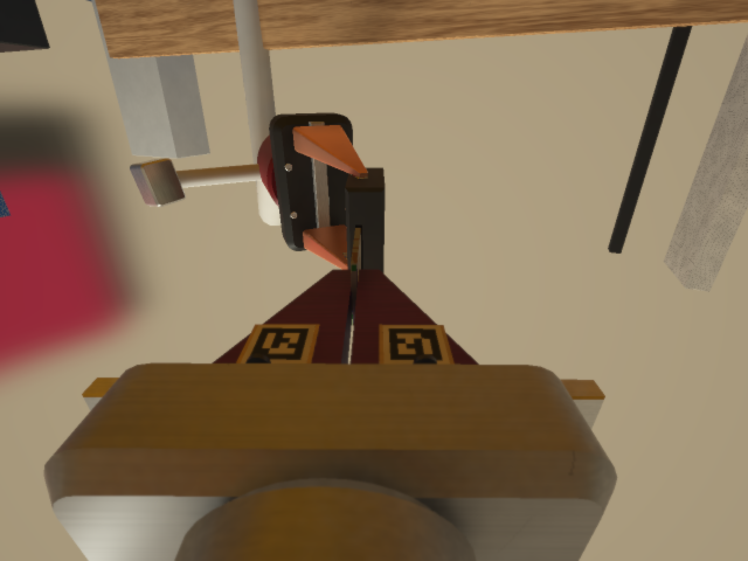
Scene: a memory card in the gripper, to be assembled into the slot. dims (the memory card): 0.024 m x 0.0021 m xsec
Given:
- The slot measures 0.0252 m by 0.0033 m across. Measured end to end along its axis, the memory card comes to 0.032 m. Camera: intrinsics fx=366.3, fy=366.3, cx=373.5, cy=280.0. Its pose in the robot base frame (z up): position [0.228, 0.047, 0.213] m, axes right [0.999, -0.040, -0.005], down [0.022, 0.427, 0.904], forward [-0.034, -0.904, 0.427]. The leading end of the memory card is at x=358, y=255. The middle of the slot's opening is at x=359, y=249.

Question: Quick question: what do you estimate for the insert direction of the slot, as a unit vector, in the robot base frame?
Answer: [-0.04, -1.00, -0.06]

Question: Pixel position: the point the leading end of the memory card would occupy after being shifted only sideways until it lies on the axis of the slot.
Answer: x=356, y=276

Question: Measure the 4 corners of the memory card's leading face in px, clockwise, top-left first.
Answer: x=355, y=227, x=360, y=227, x=361, y=281, x=356, y=281

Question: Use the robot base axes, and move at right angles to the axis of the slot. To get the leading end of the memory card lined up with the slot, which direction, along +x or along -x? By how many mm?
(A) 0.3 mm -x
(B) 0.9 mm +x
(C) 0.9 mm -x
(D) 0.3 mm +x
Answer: C

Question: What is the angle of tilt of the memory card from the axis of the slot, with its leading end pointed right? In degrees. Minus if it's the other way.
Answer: 0

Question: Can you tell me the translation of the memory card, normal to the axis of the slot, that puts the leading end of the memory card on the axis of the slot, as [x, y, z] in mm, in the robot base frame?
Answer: [-0.9, -0.5, 9.5]

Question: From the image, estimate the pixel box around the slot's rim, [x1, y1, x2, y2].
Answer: [355, 225, 363, 272]

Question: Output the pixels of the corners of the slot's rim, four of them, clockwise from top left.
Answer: x=355, y=225, x=362, y=225, x=363, y=272, x=356, y=272

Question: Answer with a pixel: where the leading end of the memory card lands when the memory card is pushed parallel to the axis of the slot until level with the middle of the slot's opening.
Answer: x=360, y=231

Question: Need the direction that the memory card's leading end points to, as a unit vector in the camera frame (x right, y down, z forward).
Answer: [0.00, -0.48, 0.88]

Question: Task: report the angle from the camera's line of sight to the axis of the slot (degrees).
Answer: 24

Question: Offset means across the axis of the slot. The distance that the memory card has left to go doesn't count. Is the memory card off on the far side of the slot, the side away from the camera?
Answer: No

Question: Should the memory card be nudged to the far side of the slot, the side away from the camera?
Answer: Yes
